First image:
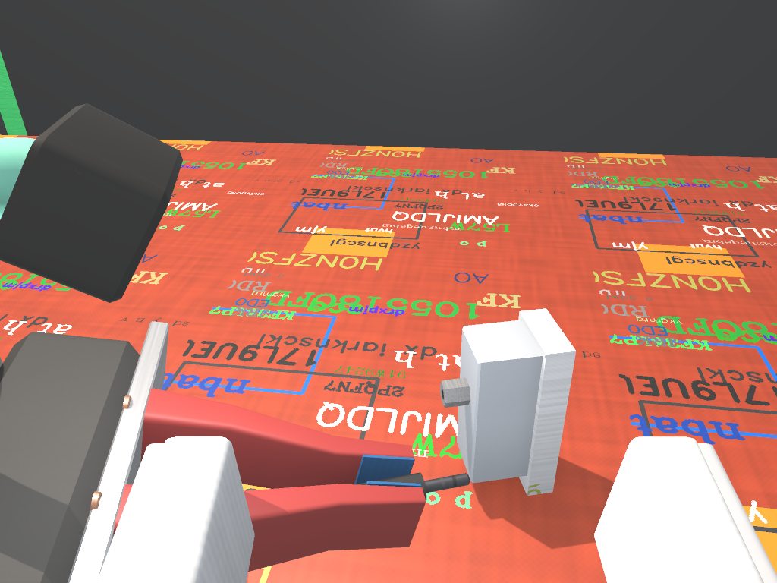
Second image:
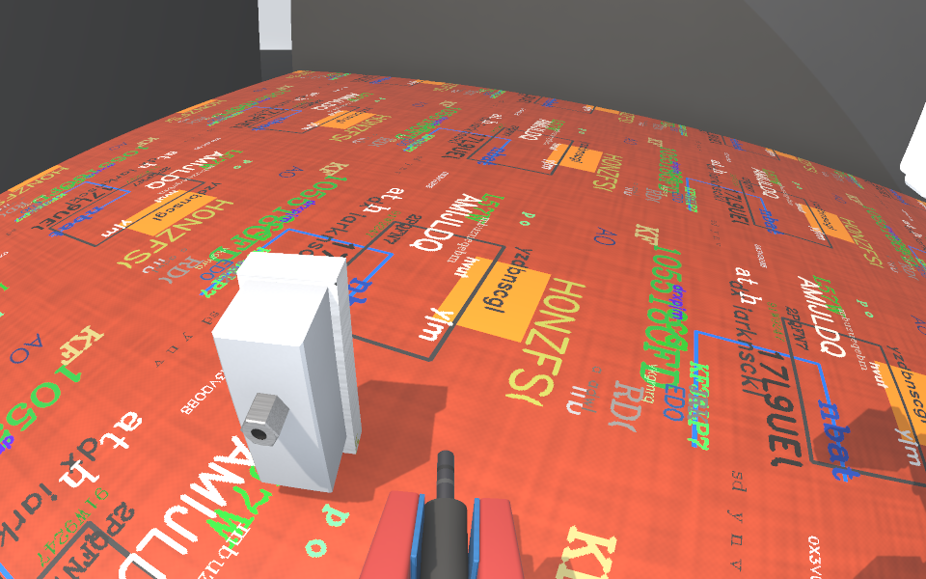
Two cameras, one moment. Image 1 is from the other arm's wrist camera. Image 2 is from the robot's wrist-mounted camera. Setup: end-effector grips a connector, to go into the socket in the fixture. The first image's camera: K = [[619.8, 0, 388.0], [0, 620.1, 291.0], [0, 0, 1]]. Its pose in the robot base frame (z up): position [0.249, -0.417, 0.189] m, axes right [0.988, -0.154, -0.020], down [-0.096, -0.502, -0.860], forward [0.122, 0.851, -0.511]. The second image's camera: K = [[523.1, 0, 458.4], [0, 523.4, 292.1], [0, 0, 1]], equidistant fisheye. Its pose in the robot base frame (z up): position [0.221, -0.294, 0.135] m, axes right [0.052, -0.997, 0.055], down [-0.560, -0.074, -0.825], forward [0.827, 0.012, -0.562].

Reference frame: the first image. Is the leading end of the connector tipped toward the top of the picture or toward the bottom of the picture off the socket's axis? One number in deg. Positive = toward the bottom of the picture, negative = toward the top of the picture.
-2.5

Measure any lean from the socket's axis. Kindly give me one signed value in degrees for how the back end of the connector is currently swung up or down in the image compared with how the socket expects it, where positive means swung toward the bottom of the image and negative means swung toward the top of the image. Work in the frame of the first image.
+2.5°

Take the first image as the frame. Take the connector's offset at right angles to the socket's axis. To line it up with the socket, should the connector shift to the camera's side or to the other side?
the other side

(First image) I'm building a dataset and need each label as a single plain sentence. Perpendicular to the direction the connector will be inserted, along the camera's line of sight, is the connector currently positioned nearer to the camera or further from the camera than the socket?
It is positioned nearer to the camera.
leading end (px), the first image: [468, 478]
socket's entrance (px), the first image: [442, 394]
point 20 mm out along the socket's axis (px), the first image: [387, 400]
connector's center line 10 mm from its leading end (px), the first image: [436, 484]
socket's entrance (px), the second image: [258, 434]
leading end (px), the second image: [445, 453]
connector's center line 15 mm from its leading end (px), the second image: [445, 513]
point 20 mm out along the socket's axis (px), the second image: [230, 505]
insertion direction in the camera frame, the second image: [0.05, -0.56, 0.83]
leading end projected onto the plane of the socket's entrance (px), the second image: [446, 445]
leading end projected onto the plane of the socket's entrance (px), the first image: [476, 477]
